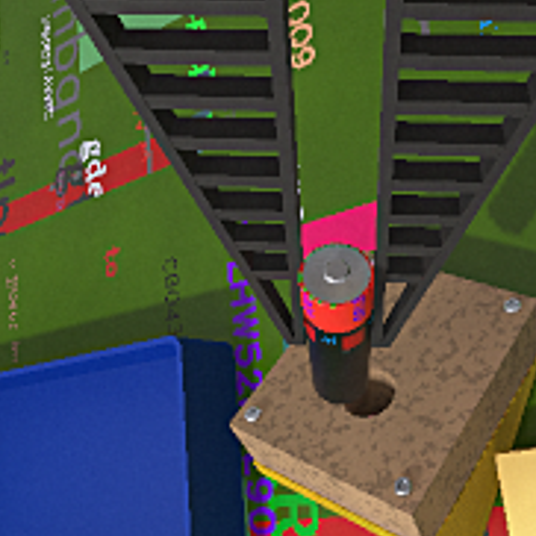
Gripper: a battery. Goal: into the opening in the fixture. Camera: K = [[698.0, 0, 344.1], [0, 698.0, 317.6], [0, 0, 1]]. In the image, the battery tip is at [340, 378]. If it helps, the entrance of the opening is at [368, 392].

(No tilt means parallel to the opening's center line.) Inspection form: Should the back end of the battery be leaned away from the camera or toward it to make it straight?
The back end should be leaned 17° away from the camera.

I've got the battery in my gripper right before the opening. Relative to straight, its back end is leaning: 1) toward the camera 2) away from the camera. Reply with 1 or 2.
1

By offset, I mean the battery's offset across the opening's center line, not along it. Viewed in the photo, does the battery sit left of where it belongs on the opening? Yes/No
Yes

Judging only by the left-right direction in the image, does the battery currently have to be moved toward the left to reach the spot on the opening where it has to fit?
No

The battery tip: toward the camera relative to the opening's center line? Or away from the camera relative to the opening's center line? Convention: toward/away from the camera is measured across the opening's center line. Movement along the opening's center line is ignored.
toward

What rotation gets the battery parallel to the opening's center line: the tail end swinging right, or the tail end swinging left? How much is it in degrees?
9° left

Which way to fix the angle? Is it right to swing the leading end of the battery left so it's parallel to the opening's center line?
no

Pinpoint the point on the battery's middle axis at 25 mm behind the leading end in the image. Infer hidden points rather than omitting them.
[338, 333]

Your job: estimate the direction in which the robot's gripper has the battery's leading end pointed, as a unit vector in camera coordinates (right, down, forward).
[0.01, 0.47, 0.88]

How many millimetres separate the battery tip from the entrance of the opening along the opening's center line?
20.3 mm

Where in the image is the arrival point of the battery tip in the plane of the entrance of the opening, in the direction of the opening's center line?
[360, 421]

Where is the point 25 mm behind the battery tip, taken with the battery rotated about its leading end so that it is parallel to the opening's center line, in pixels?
[311, 315]

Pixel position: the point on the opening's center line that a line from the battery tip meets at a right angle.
[349, 349]
